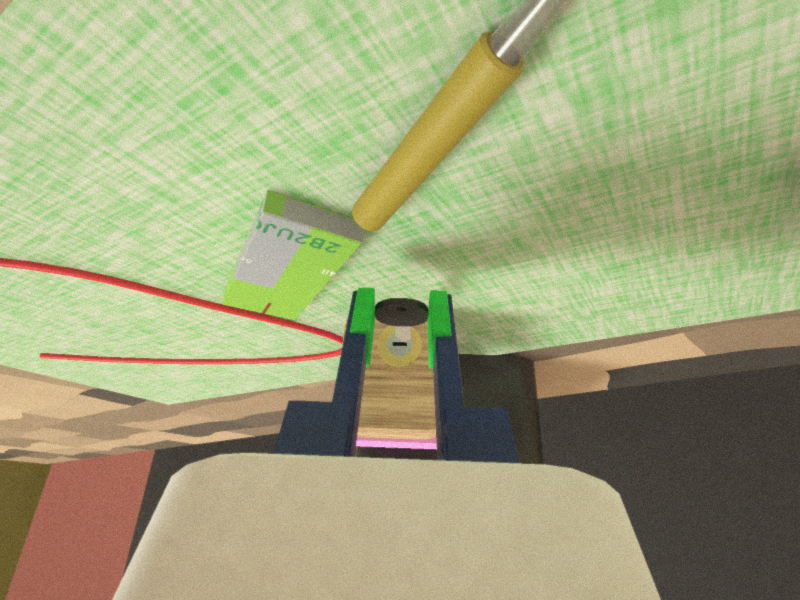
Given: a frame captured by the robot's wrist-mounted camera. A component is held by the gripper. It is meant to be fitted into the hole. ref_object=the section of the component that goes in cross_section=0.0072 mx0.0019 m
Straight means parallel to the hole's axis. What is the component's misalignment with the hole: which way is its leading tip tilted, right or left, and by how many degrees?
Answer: Right, 2 degrees
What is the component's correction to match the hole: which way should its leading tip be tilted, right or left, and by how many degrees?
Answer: Left, 2 degrees
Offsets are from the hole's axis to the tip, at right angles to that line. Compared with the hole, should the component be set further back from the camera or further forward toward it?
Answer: Further back
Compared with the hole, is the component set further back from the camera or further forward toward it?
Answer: Further forward
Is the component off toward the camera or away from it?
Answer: toward
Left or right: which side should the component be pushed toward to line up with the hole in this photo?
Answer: left
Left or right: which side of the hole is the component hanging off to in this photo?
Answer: right
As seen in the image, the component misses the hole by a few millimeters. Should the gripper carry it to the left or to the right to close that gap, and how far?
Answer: To the left, 2 mm
